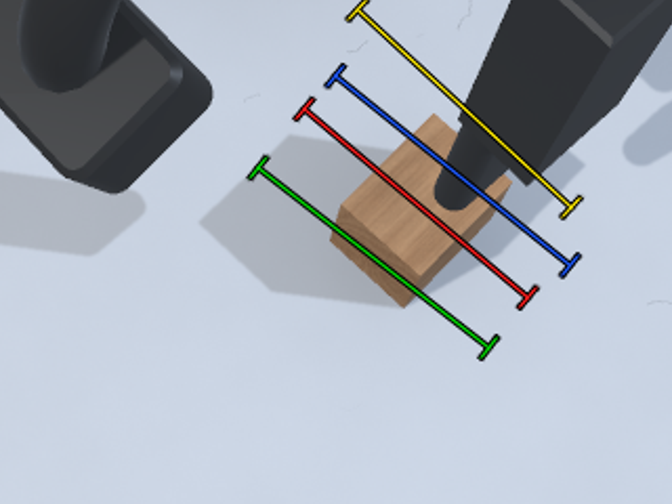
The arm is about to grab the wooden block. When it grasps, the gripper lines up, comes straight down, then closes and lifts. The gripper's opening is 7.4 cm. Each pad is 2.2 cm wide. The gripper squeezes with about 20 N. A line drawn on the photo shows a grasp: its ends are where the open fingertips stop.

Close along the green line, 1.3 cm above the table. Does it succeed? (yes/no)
yes
